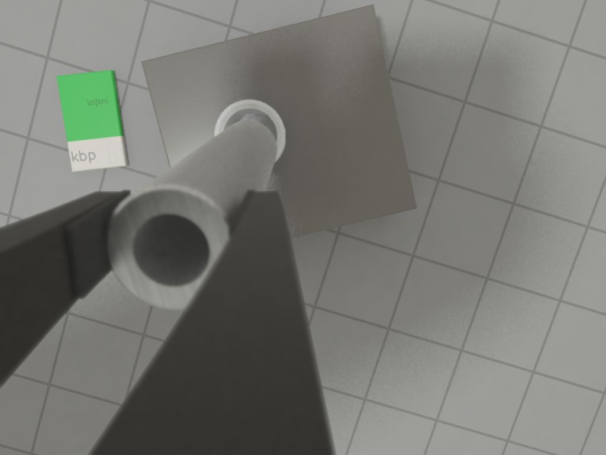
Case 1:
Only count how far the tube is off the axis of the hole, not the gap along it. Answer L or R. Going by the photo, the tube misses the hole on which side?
R
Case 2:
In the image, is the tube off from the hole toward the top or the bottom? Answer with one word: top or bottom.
bottom
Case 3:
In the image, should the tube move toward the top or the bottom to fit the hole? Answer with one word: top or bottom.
top
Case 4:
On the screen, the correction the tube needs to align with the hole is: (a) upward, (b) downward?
(a) upward
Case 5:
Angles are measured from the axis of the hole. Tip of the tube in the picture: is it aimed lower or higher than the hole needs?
higher
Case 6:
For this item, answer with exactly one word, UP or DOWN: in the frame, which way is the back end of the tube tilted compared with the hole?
DOWN
